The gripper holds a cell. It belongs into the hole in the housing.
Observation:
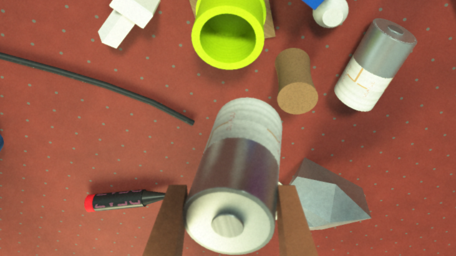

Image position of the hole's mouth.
x=227, y=39
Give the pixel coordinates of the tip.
x=248, y=126
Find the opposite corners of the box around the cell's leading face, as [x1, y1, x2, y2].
[216, 97, 282, 152]
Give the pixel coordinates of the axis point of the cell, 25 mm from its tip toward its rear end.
x=241, y=158
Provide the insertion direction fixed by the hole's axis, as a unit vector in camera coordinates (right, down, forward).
[-0.01, -0.59, 0.80]
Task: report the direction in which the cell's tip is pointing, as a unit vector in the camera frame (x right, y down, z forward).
[0.10, -0.47, 0.88]
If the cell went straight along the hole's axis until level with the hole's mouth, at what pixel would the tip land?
x=250, y=58
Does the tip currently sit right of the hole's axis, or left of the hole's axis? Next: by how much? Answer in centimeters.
1.4 cm right
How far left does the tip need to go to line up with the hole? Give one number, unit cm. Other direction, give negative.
1.4
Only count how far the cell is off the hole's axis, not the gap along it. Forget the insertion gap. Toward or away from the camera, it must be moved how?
Toward the camera
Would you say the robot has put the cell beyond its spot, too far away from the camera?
Yes
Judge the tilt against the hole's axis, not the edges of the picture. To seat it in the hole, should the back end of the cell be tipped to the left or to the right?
right
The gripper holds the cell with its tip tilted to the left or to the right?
The tip is tilted to the right.
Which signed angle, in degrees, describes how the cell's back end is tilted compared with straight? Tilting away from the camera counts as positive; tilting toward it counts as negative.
-7.7°
